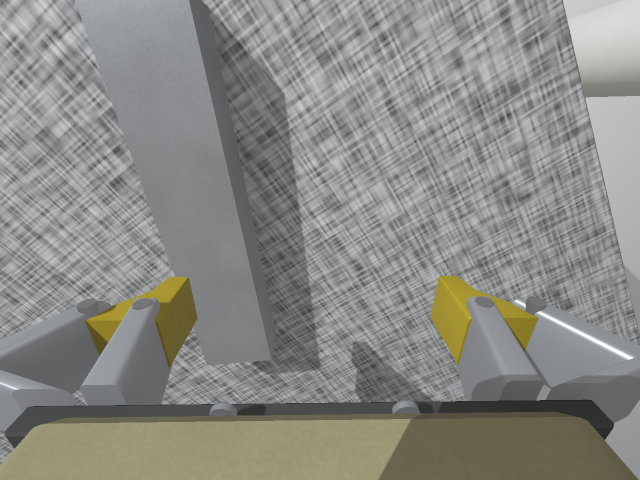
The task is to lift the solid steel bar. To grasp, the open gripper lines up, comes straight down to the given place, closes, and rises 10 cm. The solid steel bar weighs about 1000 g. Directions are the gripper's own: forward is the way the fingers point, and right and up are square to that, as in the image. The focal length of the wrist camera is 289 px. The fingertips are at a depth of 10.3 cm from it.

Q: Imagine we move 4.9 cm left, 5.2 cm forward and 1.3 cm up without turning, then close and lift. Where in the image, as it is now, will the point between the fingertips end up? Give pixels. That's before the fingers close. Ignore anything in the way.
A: (215, 214)

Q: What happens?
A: It's held firmly, and lifts cleanly.

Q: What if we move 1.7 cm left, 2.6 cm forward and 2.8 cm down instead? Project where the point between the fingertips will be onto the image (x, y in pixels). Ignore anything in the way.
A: (279, 312)

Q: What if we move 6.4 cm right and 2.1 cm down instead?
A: (479, 341)
